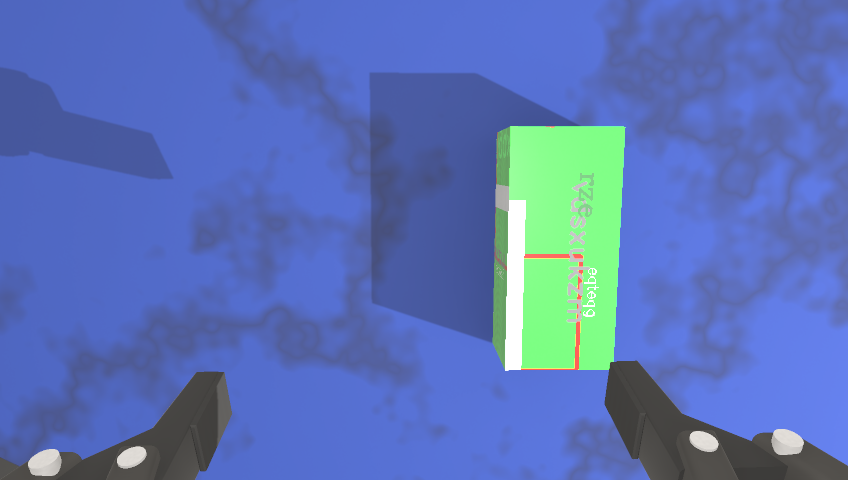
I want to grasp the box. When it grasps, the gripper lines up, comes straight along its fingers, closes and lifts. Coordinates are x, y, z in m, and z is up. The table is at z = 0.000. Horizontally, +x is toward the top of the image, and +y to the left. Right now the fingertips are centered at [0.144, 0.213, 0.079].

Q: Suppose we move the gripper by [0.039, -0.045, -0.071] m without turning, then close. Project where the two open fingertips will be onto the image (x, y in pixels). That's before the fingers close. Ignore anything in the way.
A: [420, 203] and [665, 198]

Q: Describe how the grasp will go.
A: It's held firmly, and lifts cleanly.

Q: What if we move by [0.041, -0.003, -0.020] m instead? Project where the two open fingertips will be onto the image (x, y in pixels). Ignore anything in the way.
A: [261, 207] and [599, 200]

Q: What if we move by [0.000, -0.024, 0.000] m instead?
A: [332, 391] and [707, 382]
